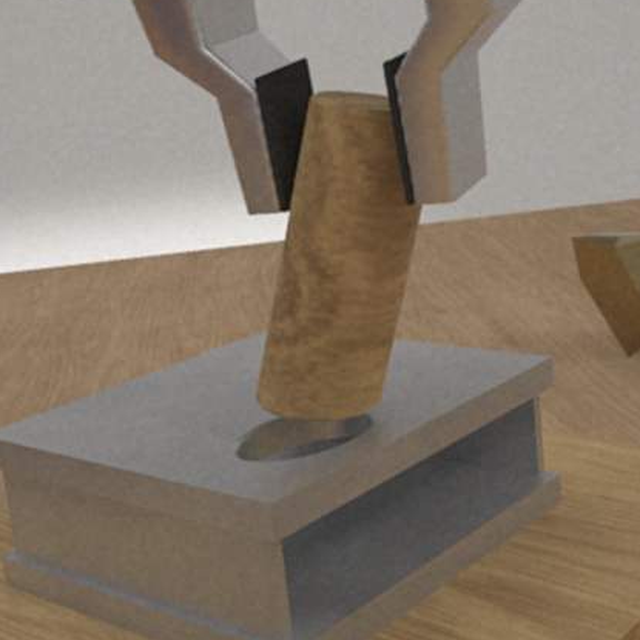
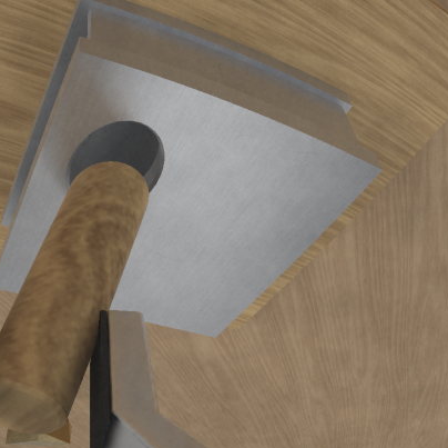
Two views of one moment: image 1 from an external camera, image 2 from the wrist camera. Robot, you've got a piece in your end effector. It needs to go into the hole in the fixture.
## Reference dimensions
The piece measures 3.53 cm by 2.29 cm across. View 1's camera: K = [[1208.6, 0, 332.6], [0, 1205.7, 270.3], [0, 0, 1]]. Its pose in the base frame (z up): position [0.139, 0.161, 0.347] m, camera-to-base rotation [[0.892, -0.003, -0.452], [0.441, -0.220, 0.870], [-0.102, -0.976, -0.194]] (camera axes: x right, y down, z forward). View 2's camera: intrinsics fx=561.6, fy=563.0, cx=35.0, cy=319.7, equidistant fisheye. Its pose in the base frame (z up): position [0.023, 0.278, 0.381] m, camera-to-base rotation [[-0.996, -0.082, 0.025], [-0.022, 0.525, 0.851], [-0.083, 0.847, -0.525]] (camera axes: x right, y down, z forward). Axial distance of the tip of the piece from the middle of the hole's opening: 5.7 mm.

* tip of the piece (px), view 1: [318, 400]
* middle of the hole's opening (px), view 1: [305, 431]
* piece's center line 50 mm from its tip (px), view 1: [360, 194]
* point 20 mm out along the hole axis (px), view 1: [295, 348]
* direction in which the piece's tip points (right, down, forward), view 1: [-0.19, 0.95, 0.26]
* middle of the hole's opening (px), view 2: [114, 171]
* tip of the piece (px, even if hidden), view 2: [107, 197]
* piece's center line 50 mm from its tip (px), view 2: [47, 339]
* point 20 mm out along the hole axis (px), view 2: [114, 221]
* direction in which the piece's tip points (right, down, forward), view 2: [0.37, -0.82, 0.44]
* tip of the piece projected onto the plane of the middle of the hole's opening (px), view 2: [107, 184]
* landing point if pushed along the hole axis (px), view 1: [321, 424]
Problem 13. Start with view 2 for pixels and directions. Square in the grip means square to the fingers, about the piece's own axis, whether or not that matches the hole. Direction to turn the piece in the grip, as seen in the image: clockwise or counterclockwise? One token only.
counterclockwise
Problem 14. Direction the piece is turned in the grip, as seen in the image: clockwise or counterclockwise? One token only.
clockwise
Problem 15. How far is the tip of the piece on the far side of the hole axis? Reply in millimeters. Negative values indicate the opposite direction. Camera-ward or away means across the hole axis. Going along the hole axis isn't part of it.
5.4
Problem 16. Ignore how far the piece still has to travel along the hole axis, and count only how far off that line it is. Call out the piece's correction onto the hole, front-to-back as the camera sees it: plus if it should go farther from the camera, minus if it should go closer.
-5.4 mm
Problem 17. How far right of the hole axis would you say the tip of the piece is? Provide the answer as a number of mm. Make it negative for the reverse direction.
-2.0
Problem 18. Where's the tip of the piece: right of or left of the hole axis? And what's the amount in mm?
left, 2.0 mm
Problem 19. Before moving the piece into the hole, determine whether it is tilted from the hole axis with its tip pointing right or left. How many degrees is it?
right, 17°
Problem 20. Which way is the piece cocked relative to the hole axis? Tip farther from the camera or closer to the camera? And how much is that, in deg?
closer, 1°
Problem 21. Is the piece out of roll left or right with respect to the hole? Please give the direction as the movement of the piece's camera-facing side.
right
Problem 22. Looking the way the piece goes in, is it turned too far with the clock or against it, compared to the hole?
With it
